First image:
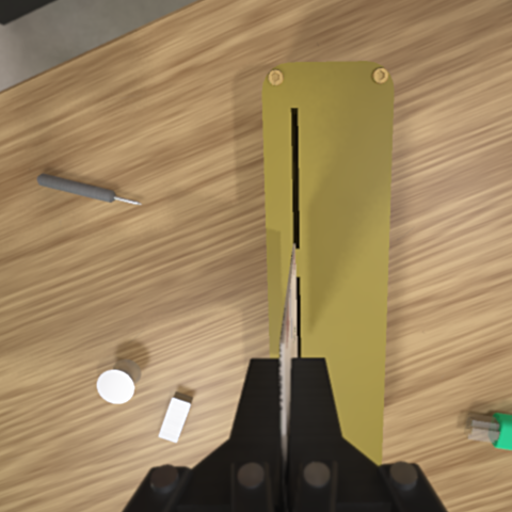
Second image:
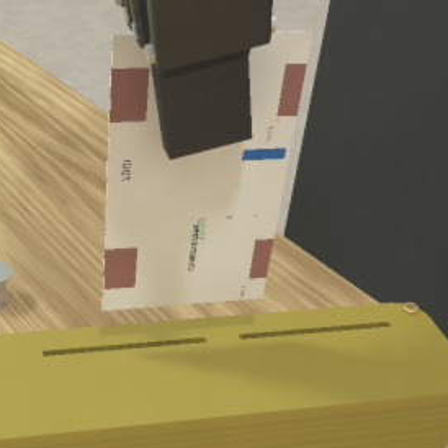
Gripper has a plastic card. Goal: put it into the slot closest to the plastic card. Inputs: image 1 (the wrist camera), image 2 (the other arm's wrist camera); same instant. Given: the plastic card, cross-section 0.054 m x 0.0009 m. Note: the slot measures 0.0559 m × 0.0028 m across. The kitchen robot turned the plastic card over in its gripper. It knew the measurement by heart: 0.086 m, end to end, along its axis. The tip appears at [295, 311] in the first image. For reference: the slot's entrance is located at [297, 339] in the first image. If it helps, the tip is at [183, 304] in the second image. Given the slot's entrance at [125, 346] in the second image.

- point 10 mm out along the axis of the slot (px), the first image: [297, 349]
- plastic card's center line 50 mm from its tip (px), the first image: [290, 377]
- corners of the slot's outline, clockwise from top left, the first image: [293, 276], [300, 276], [301, 397], [295, 397]
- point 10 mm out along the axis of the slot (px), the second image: [127, 322]
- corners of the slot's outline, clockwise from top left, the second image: [42, 350], [205, 337], [207, 342], [43, 356]
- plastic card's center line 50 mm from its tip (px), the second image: [199, 161]
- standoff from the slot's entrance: 1.53 cm
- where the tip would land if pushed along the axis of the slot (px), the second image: [179, 341]
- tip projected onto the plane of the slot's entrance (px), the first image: [296, 298]
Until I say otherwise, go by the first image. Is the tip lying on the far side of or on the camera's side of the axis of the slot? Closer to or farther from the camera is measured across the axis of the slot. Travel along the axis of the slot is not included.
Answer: camera's side
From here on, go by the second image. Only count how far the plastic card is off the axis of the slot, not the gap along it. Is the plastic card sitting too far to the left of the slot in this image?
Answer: No
